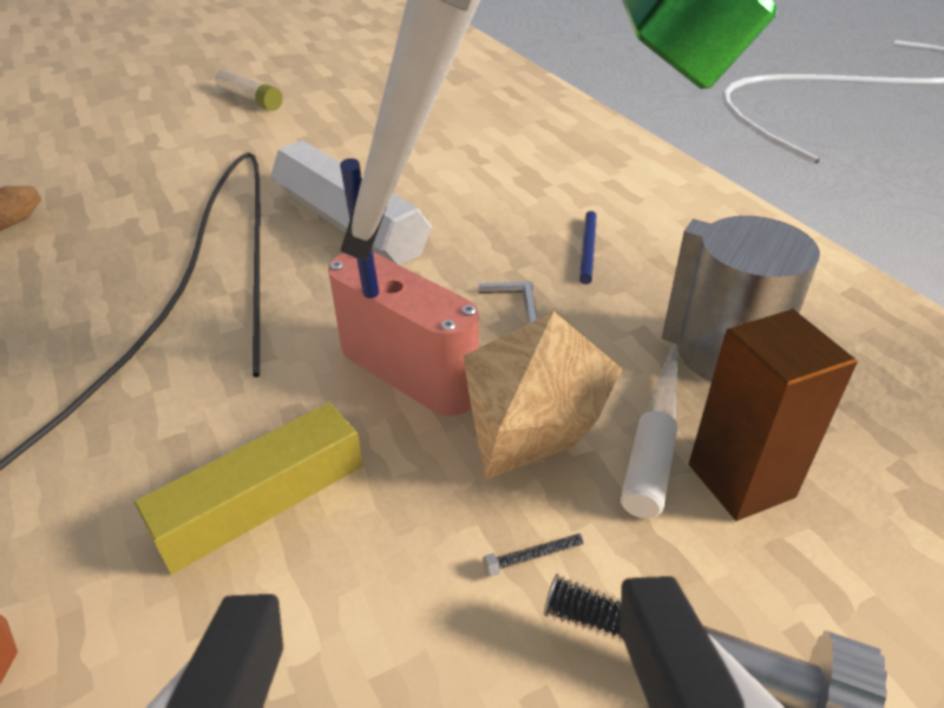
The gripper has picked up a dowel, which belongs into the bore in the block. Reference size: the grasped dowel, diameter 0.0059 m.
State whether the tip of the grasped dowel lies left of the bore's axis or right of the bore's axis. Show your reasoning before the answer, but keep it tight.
Bottom at (370, 292), bore at (392, 286)
Gap along the axis ≈ 0.7 mm
Pushed straight in, it lands at (371, 294)
Its miss has a component of 21.9 px left
Scale that way ≈ 2.85 px/mm
Offset = 21.9 / 2.85 = 7.7 mm
So: left
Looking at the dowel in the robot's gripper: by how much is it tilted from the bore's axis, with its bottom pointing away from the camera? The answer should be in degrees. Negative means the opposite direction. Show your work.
If it were straight, the dowel would be seen about 54° from end-on
It's seen about 43° from end-on
Its tail end leans 54 - 43 = 11° towards the camera, so its bottom points away from the camera
So: 11
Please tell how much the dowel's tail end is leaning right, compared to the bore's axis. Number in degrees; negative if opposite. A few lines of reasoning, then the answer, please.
Bottom at (370, 292)
50 mm back along its center line: (352, 177)
If it were straight, that would be at (354, 160)
The difference has a component of 4.0 px left
At about 3.35 px/mm, that's 4.0 / 3.35 = 1.2 mm
Its tail end leans asin(1.2 / 50) = 1° that way, so its bottom points right
So: -1
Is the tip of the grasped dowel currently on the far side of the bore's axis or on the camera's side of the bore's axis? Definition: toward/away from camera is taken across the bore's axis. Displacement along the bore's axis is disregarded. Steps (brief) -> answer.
Bottom at (370, 292), bore at (392, 286)
Gap along the axis ≈ 0.7 mm
Pushed straight in, it lands at (371, 294)
Its miss has a component of 5.0 px towards the camera
Scale that way ≈ 1.67 px/mm
Offset = 5.0 / 1.67 = 3.0 mm
So: camera's side
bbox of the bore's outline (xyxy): [381, 280, 403, 293]
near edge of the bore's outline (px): (393, 293)
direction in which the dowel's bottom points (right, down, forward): [0.01, 0.62, 0.79]
